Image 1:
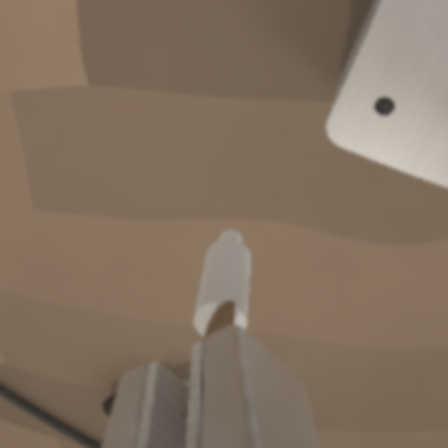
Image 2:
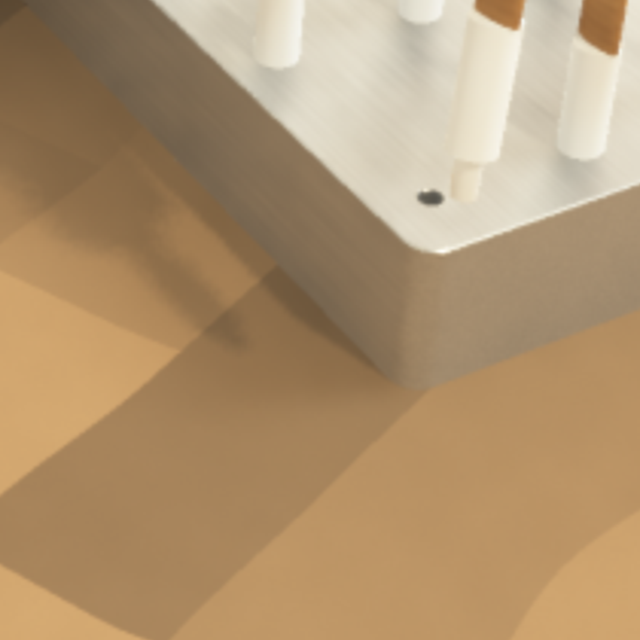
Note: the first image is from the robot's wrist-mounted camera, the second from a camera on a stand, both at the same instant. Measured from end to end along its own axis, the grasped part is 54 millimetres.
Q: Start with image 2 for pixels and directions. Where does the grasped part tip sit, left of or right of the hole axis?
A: right
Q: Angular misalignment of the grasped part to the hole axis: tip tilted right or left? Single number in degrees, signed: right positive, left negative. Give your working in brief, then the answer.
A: Tip at (462, 196)
20 mm back along its center line: (487, 63)
If it were straight, that would be at (478, 76)
The difference has a component of 7.7 px right
At about 7.59 px/mm, that's 7.7 / 7.59 = 1.0 mm
Its back end leans asin(1.0 / 20) = 3° that way, so its tip points left
Final answer: -3
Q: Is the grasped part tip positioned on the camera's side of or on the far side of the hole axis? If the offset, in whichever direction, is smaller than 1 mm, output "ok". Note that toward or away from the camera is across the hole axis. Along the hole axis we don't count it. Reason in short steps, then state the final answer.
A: Image 2: tip at (462, 196), hole at (430, 197)
Image 1: tip at (230, 238), hole at (384, 106)
Let g be the gap along the axis, d the offset away from image 2's camera, and s the offset to the right in image 2
s ≈ 4.5 mm
In image 2 it looks 0.6 mm out along the axis: 0.8 g + 0.6 d = 0.6
In image 1 it looks -24.5 mm across the axis (right is positive): 0.86 d + 0.51 s = -24.5
Solving: g = 24.1 mm, d = -31.2 mm
Final answer: camera's side
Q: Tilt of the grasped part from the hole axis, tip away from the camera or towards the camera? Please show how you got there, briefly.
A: If it were straight, the grasped part would be seen about 53° from end-on
It's seen about 65° from end-on
Its back end leans 65 - 53 = 12° away from the camera, so its tip points towards the camera
Final answer: towards
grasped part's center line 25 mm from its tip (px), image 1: (221, 315)
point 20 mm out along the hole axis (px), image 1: (380, 146)
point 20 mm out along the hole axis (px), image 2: (443, 90)
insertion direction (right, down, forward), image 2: [0.01, 0.78, 0.63]
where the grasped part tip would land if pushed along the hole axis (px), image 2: (444, 329)
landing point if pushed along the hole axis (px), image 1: (260, 182)
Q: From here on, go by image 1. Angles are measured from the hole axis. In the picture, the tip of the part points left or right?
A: left
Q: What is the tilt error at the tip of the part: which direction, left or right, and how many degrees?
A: Left, 10°
